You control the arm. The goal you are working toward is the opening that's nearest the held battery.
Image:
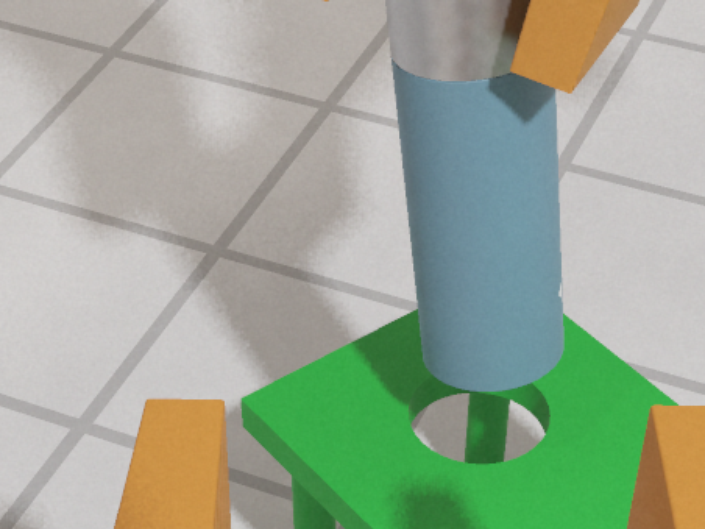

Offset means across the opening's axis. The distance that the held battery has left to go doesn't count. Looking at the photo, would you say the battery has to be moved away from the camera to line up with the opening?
Yes
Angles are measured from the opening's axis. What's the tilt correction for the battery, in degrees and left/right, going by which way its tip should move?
7.2° left
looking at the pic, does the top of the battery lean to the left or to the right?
left
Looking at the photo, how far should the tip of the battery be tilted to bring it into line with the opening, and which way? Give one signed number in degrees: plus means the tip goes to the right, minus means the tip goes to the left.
-7.2°
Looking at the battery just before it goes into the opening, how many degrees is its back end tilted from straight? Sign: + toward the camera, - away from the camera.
-5.8°
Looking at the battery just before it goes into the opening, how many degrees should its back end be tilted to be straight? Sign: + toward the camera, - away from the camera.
+5.8°
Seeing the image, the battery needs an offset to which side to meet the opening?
The left
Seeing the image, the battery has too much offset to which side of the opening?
The right
